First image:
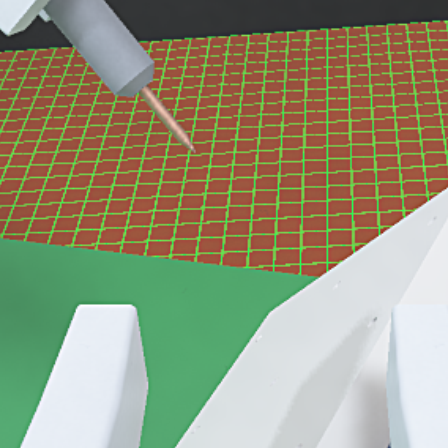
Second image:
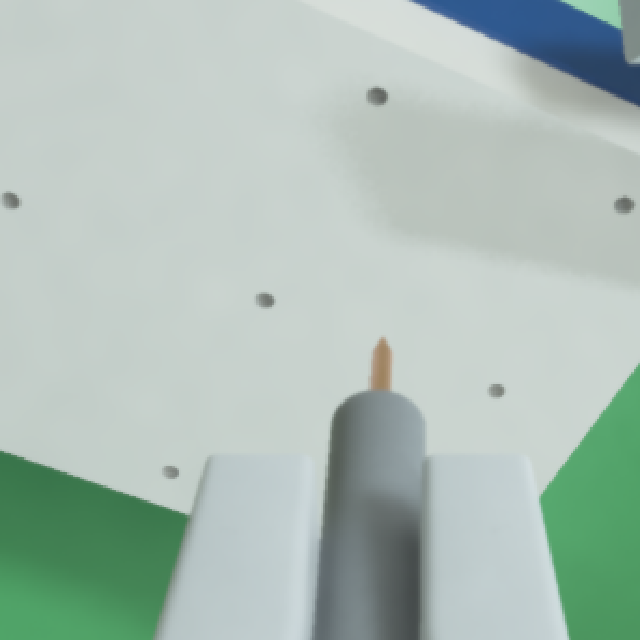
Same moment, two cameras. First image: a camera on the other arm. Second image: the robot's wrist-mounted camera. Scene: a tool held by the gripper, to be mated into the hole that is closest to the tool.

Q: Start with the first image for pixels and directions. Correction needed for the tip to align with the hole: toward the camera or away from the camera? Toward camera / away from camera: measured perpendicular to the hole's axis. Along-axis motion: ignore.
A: away

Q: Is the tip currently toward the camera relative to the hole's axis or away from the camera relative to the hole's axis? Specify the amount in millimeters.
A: 1.6 mm toward

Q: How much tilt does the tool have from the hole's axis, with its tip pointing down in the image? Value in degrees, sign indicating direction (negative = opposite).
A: 6

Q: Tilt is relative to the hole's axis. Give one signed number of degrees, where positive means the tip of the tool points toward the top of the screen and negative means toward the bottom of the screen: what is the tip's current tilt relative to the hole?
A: -6

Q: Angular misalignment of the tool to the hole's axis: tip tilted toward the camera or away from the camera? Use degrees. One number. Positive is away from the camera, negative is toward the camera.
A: 2

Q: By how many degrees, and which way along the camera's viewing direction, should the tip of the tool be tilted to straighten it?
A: 2° toward the camera

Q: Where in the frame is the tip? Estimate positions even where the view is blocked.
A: (195, 152)

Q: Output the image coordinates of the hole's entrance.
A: (372, 322)

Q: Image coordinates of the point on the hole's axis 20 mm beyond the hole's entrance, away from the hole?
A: (292, 244)

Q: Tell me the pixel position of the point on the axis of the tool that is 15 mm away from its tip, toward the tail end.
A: (135, 79)

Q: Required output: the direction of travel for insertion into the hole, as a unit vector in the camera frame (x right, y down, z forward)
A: [0.70, 0.67, 0.24]

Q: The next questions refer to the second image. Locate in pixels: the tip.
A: (383, 337)

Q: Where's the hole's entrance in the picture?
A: (377, 96)

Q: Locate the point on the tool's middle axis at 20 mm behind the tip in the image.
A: (376, 460)

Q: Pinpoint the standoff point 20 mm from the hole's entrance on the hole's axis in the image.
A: (372, 200)

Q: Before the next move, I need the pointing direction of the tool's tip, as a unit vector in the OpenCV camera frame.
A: [-0.01, -0.62, 0.79]

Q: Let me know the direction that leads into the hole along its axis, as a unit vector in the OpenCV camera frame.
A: [-0.02, -0.70, 0.71]

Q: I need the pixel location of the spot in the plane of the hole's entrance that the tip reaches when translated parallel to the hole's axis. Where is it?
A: (391, 96)

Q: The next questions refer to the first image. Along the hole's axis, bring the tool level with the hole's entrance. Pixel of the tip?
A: (372, 325)

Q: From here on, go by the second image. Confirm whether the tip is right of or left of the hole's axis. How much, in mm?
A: 1.6 mm right
